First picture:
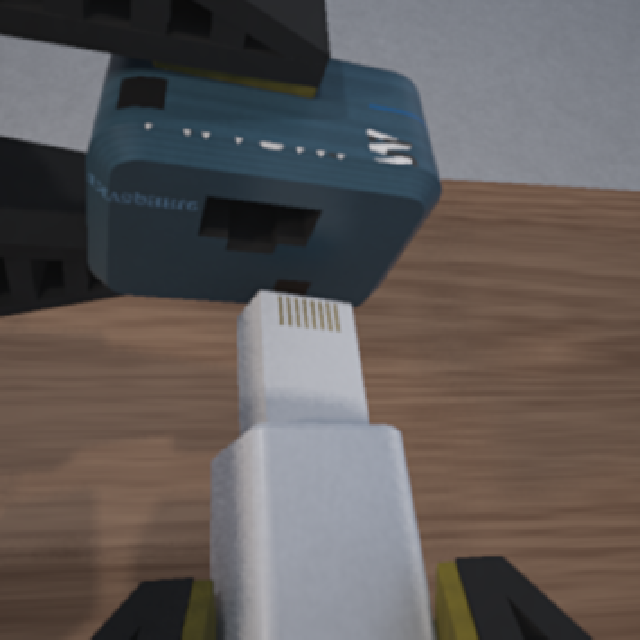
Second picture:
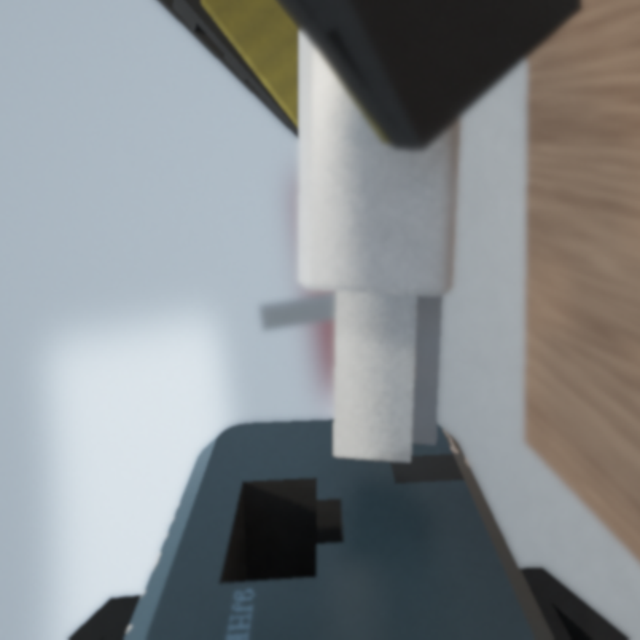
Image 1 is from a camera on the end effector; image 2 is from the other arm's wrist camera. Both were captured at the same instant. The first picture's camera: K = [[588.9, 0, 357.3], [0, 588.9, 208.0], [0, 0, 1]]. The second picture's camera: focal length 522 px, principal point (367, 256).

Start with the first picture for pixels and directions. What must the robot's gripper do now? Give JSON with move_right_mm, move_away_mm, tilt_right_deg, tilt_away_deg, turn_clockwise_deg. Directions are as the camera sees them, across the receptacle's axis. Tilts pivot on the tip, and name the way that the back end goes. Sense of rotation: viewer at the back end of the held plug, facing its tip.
{"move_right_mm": -3.7, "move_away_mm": -10.6, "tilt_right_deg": -2, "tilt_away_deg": -2, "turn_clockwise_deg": -12}

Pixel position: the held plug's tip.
(294, 309)

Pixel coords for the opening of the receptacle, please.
(259, 223)

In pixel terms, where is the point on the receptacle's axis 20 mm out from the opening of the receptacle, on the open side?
(259, 409)

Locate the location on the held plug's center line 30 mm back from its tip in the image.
(321, 618)

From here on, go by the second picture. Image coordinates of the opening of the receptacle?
(274, 523)

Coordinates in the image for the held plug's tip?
(378, 429)

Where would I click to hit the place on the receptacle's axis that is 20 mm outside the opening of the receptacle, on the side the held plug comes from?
(266, 294)

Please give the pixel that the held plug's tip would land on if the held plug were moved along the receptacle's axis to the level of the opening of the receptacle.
(377, 474)

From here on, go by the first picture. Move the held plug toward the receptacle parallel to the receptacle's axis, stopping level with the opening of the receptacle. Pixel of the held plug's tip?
(293, 274)
